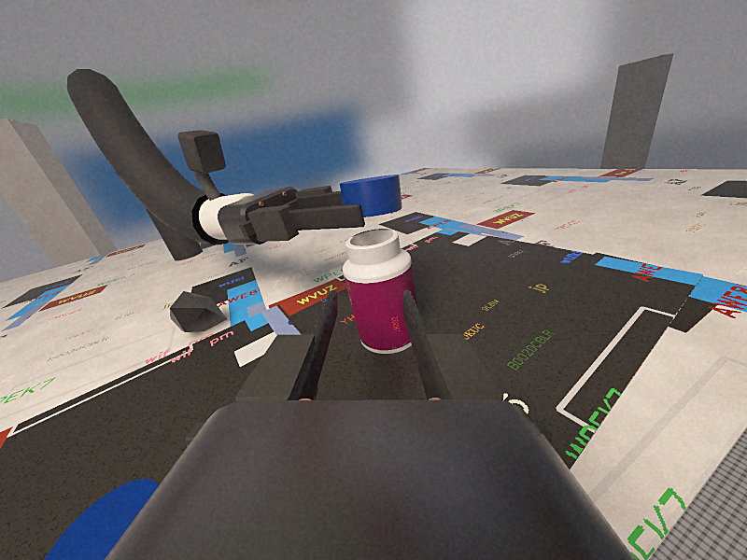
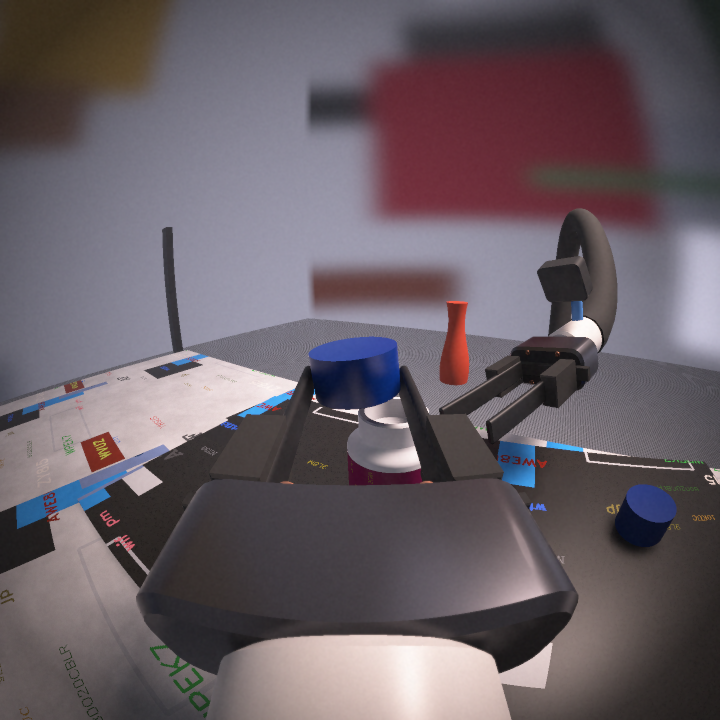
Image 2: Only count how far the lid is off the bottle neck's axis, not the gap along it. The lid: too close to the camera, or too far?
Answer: Too close
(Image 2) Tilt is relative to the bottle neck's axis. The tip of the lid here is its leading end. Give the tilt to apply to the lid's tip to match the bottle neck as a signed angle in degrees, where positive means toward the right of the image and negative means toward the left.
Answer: -5°
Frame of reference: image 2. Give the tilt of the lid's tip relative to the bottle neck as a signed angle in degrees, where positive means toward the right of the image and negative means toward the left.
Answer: +5°
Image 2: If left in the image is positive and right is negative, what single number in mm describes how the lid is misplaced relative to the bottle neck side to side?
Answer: +21.1 mm
